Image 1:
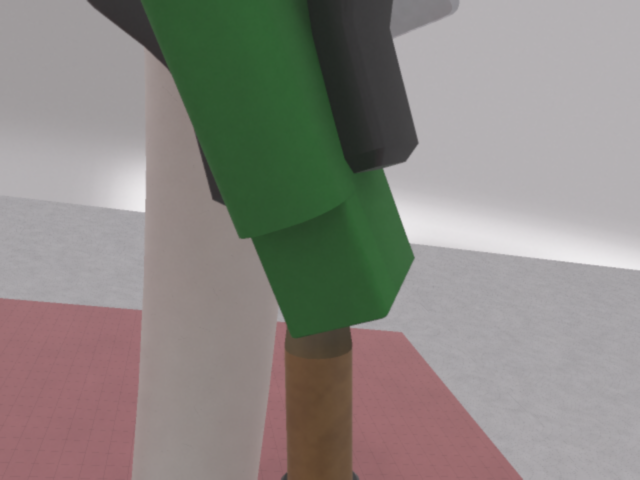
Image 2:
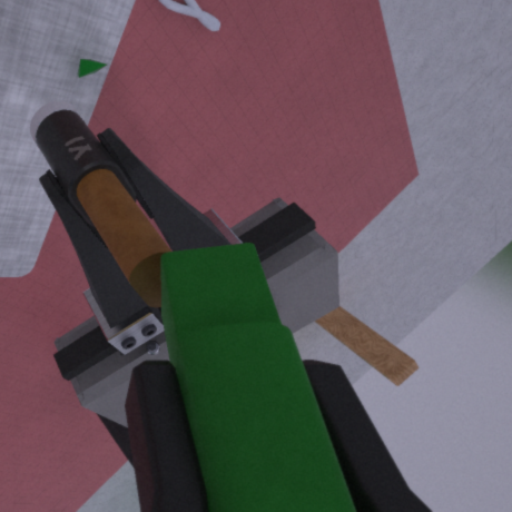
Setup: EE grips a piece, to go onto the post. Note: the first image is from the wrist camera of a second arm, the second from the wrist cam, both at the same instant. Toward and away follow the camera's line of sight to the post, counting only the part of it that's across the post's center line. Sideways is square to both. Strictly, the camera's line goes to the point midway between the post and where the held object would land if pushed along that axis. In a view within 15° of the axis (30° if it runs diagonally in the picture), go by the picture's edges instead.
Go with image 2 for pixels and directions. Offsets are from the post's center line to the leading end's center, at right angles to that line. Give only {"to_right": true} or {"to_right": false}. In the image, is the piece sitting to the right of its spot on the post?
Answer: {"to_right": true}

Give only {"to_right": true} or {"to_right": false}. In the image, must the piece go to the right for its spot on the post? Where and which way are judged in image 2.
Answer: {"to_right": false}

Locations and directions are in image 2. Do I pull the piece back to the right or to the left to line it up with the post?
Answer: left

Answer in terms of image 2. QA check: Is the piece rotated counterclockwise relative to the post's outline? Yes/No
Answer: No

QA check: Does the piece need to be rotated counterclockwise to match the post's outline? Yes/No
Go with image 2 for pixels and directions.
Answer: Yes

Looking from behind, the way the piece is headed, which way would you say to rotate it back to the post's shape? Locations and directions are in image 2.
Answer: Counterclockwise.

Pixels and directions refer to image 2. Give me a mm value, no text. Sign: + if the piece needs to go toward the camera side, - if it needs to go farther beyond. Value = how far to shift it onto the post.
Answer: -1.1

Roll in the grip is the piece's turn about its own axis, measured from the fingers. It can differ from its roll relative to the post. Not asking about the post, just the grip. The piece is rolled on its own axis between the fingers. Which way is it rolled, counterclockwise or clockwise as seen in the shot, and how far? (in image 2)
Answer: Counterclockwise, 12°

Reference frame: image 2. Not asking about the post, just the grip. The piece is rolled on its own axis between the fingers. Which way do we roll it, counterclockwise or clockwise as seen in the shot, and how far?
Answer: Clockwise, 12°

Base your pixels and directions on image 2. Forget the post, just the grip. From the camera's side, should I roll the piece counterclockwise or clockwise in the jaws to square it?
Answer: clockwise

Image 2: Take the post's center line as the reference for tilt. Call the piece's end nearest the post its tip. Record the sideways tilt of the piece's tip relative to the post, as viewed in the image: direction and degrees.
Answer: Right, 20°
